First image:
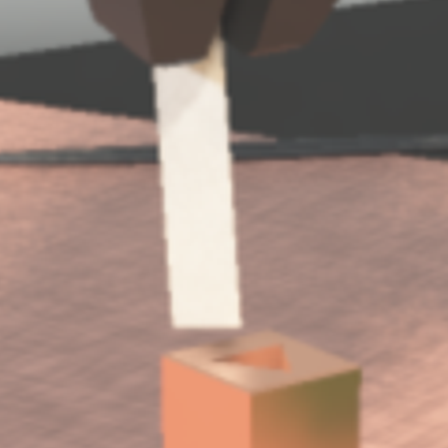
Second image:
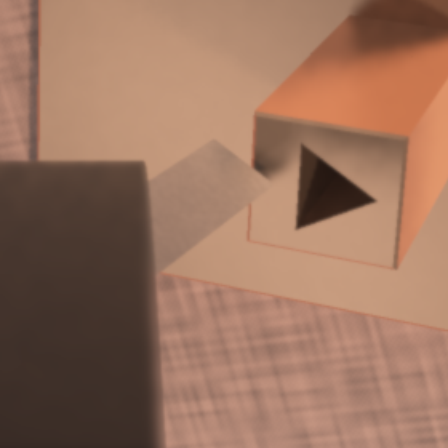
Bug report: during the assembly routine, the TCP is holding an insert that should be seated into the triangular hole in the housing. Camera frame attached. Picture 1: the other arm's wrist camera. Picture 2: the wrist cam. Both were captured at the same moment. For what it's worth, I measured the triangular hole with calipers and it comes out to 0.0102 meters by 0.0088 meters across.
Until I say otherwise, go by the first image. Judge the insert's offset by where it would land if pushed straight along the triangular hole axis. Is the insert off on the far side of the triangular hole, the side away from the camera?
Yes

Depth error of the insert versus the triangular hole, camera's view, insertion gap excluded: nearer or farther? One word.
farther

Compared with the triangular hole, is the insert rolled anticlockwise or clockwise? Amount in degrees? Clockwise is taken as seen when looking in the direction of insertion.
4° anticlockwise

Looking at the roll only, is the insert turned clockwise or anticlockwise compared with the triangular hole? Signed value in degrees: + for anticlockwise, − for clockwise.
4

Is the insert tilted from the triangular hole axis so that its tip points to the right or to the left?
Right

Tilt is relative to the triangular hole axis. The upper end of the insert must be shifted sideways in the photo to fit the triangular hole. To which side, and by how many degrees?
Right, 3°

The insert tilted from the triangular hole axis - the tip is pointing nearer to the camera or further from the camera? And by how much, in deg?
6° nearer

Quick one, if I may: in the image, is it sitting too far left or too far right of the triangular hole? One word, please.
left
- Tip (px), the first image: (214, 322)
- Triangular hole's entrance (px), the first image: (260, 358)
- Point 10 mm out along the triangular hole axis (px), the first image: (259, 273)
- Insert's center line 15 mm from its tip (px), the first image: (205, 194)
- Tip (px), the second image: (234, 178)
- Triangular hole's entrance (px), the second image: (324, 191)
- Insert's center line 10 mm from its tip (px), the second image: (191, 208)
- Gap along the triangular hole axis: 1.8 mm
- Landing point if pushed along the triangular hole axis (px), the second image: (239, 172)
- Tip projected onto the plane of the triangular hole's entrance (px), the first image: (214, 337)

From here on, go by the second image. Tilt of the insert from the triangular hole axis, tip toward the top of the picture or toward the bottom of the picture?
Down
